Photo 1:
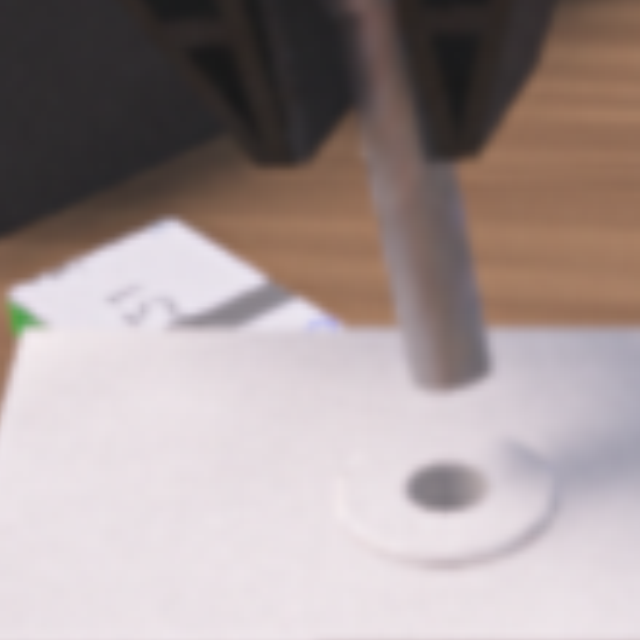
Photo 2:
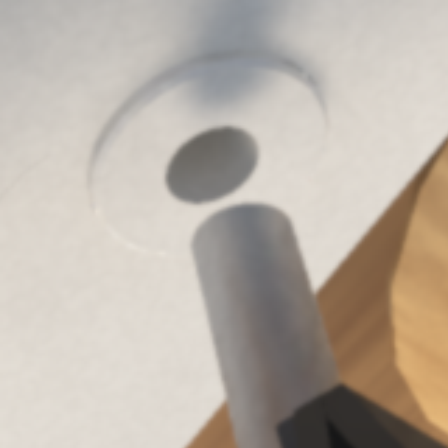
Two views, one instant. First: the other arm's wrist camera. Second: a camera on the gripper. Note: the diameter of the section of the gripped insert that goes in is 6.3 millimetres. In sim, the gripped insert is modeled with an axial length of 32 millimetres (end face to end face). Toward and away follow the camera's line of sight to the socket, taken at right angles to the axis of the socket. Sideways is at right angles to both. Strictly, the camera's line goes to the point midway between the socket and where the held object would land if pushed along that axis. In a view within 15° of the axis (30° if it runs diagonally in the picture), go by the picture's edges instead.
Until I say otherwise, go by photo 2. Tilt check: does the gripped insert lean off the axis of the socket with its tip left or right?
Right

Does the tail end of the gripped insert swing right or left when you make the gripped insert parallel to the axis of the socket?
Right

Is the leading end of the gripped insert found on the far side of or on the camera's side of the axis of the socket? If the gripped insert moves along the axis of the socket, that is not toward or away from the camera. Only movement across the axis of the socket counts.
Camera's side

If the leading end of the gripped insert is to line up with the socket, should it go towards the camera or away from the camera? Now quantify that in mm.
Away, 2.2 mm

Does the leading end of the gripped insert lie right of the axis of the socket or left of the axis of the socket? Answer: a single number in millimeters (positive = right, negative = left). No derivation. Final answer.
-0.8

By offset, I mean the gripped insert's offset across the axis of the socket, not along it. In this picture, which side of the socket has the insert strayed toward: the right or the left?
It has strayed toward the left.
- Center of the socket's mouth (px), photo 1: (447, 487)
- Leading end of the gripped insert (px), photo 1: (451, 372)
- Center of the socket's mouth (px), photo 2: (212, 166)
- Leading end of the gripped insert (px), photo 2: (241, 238)
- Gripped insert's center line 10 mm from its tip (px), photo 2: (275, 363)
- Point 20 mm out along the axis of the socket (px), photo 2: (341, 379)
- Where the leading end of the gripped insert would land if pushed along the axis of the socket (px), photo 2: (190, 152)
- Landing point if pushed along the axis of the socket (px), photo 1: (455, 469)

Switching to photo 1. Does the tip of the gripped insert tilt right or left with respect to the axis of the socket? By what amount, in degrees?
Right, 8°

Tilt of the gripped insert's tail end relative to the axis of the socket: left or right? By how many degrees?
Left, 8°

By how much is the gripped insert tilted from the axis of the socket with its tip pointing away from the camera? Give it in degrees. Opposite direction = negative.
-8
